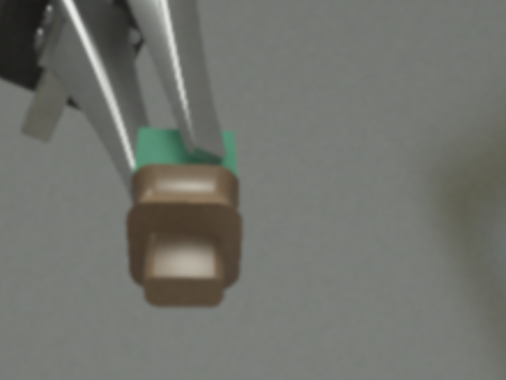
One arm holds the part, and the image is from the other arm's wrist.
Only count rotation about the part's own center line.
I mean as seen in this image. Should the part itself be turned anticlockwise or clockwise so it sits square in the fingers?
Clockwise
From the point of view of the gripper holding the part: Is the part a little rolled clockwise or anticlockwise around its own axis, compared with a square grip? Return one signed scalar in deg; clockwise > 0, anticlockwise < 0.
28
